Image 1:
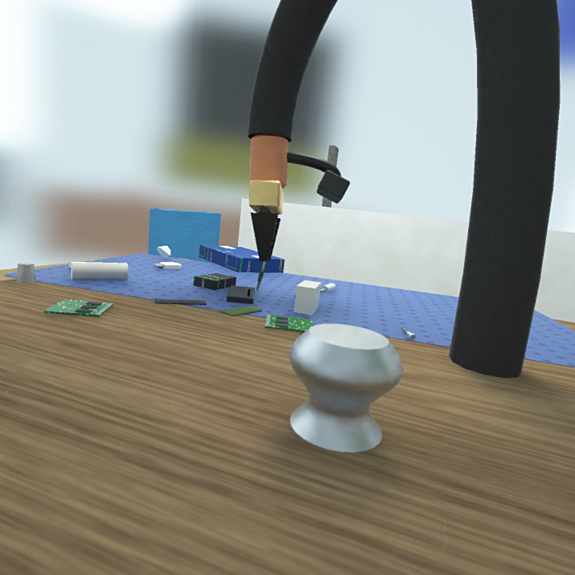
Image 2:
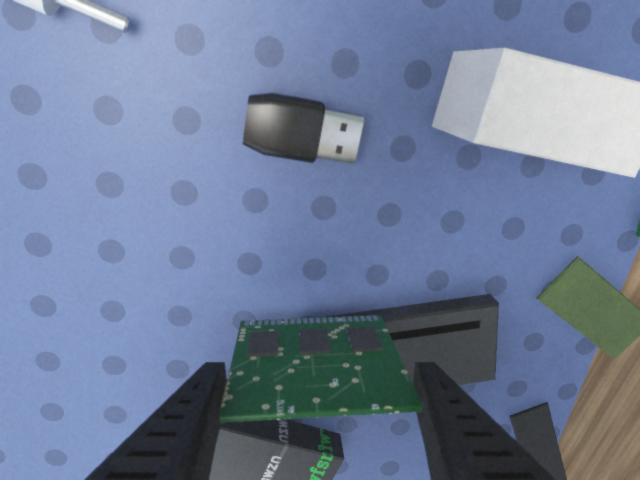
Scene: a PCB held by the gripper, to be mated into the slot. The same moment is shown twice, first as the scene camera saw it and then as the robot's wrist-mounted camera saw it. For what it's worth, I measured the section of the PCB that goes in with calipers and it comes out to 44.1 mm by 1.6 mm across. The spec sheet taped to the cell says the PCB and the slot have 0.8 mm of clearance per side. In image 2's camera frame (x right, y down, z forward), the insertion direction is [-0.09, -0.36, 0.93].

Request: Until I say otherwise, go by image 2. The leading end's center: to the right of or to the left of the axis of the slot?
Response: left

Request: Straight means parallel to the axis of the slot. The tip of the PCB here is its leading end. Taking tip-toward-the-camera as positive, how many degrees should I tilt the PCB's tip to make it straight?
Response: 6 degrees

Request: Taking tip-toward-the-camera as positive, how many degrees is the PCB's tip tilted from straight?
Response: -6 degrees

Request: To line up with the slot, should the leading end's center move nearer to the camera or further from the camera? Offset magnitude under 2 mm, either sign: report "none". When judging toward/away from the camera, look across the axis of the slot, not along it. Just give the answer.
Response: further

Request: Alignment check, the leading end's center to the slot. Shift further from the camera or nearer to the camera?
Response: further

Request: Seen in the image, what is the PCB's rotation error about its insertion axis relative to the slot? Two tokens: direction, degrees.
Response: clockwise 6

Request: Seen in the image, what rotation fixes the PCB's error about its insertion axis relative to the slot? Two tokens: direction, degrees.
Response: anticlockwise 6
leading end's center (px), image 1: (258, 286)
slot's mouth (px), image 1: (248, 292)
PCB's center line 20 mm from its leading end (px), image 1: (261, 272)
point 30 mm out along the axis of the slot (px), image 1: (251, 268)
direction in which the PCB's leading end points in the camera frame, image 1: [-0.21, 0.96, 0.16]
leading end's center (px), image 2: (311, 319)
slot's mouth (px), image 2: (413, 333)
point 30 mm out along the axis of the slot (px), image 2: (444, 394)
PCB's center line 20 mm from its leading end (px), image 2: (315, 351)
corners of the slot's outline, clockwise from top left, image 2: (345, 339), (480, 320), (480, 328), (346, 347)
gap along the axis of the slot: 2.1 mm
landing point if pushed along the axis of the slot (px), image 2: (311, 316)
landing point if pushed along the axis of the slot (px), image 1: (258, 288)
